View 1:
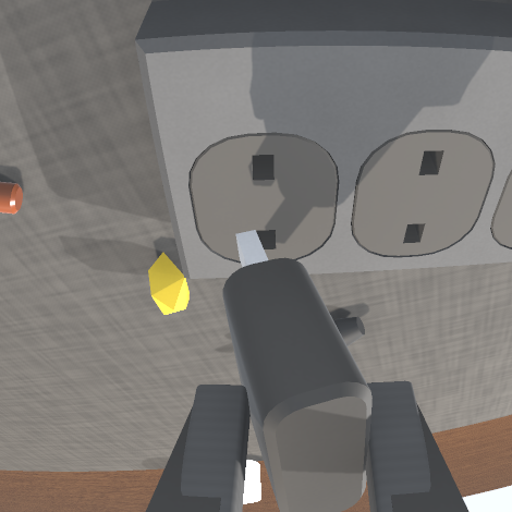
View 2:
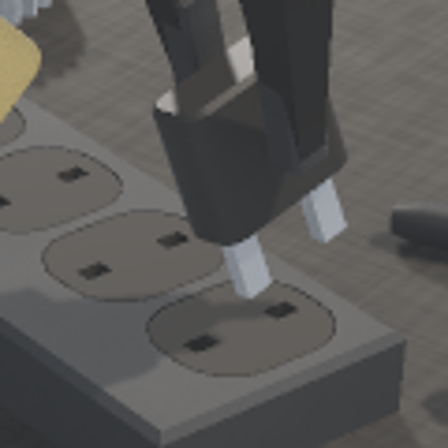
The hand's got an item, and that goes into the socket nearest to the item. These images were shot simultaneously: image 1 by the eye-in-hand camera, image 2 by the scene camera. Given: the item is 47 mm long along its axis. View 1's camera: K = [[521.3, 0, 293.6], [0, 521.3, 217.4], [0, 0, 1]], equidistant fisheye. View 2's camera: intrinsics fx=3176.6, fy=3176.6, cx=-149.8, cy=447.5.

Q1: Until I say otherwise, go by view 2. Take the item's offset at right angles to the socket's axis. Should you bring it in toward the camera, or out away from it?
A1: In toward the camera
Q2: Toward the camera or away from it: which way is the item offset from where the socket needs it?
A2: Away
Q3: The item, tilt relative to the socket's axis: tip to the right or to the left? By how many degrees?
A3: Right, 19 degrees
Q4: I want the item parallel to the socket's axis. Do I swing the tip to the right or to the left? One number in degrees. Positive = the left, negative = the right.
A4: 19
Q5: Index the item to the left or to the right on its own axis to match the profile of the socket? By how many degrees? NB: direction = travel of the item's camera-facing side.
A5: Left, 2 degrees
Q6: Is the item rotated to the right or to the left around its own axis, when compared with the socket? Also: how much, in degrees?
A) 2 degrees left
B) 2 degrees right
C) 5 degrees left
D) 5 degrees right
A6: B
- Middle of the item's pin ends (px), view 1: [253, 285]
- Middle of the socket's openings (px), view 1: [264, 206]
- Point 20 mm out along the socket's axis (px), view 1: [267, 279]
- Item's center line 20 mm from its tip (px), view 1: [277, 349]
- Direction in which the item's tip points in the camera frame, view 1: [-0.28, -0.49, 0.82]
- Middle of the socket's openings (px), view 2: [241, 326]
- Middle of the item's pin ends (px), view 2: [292, 262]
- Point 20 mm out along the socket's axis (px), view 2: [247, 244]
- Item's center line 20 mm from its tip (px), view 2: [266, 181]
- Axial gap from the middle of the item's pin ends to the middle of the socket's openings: 13.7 mm
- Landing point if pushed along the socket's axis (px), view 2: [288, 318]
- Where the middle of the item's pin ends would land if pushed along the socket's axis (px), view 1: [252, 237]
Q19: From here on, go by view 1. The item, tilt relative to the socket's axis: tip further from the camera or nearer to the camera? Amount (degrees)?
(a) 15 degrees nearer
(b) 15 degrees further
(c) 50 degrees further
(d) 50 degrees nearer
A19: b
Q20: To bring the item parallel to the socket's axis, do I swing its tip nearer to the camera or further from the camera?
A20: Nearer
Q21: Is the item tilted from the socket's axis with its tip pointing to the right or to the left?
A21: Left
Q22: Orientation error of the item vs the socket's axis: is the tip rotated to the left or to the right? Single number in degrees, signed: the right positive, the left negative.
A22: -12
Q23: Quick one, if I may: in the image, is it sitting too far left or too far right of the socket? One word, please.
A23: left
